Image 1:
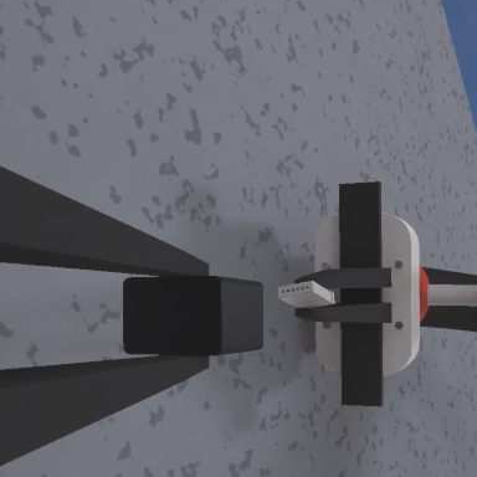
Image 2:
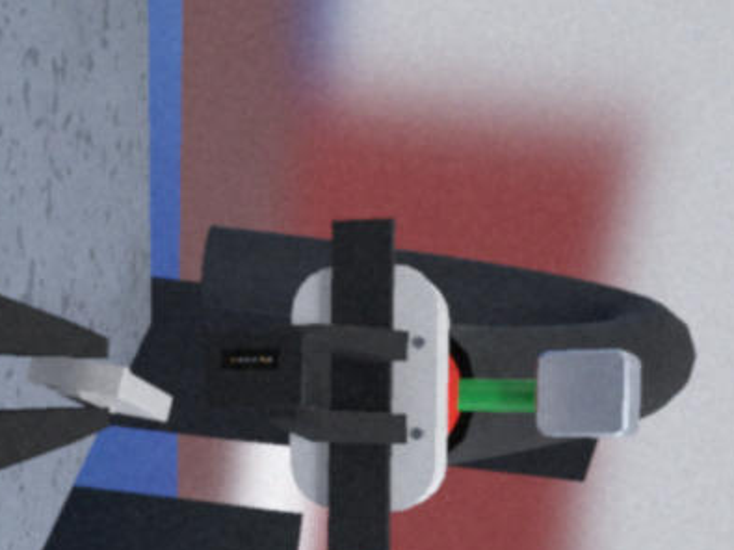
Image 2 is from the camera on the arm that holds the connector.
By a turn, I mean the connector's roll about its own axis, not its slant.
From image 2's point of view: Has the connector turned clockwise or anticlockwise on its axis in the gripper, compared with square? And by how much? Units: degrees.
clockwise, 9°
